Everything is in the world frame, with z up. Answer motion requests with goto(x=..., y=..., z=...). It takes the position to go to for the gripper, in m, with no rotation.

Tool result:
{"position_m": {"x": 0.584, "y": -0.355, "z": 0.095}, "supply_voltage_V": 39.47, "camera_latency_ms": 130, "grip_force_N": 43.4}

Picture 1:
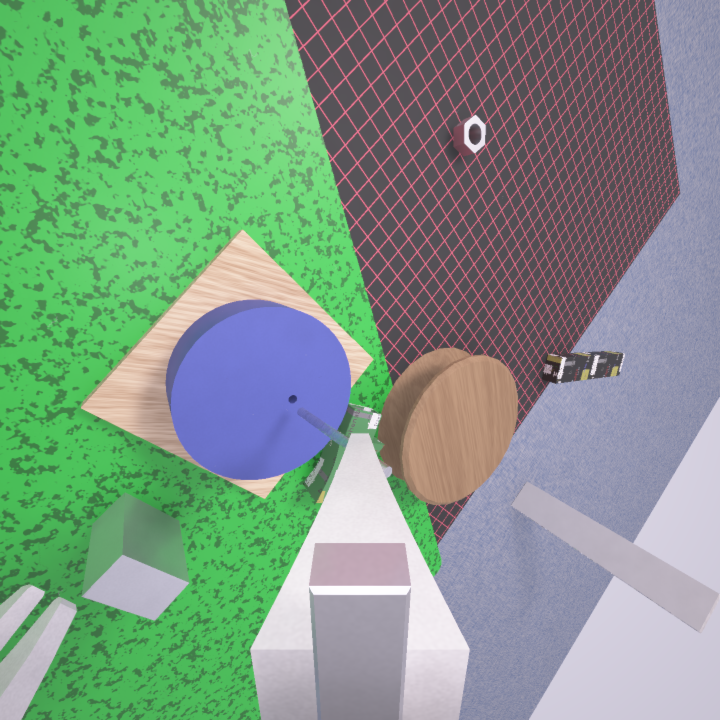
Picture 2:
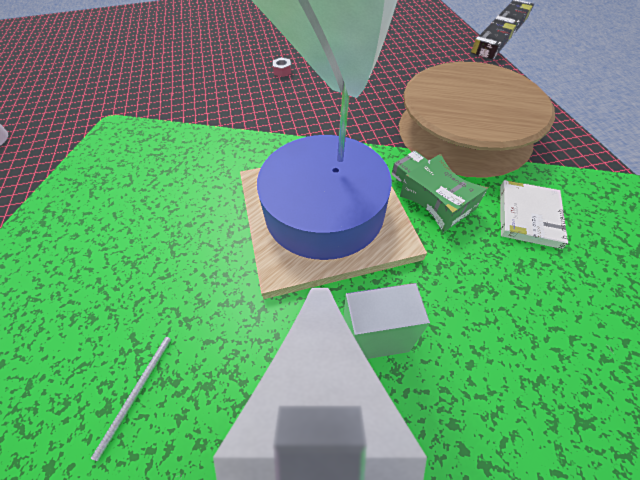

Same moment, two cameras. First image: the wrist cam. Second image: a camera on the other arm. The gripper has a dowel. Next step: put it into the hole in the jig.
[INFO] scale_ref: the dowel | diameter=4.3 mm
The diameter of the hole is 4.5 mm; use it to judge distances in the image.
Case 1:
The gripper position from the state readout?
{"x": 0.584, "y": -0.355, "z": 0.095}

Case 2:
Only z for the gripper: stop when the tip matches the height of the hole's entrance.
goto(x=0.584, y=-0.355, z=0.085)
